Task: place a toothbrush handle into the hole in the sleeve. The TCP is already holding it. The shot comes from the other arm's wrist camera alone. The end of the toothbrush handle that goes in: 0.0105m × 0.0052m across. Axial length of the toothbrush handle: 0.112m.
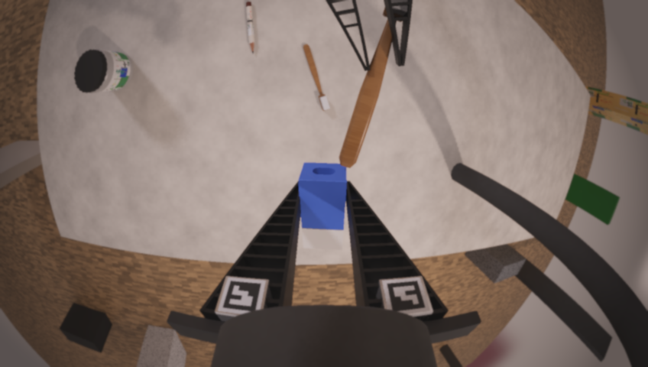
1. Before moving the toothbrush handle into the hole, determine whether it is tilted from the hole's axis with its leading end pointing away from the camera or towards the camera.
Towards

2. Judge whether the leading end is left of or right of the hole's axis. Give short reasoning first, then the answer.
Leading end at [345, 165], hole at [323, 171]
Gap along the axis ≈ 3.9 mm
Pushed straight in, it lands at [345, 171]
Its miss has a component of 21.4 px right
Scale that way ≈ 1.71 px/mm
Offset = 21.4 / 1.71 = 12.5 mm
Final answer: Right

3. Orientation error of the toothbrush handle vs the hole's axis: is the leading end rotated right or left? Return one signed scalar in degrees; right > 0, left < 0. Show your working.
Leading end at [345, 165]
50 mm back along its center line: [373, 81]
If it were straight, that would be at [348, 77]
The difference has a component of 25.3 px right
At about 1.96 px/mm, that's 25.3 / 1.96 = 12.9 mm
Its back end leans asin(12.9 / 50) = 15° that way, so its leading end points left
Final answer: -15

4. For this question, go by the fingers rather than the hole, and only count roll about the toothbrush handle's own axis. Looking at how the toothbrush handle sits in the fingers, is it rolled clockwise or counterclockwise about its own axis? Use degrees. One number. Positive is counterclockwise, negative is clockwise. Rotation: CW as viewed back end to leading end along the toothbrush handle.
3
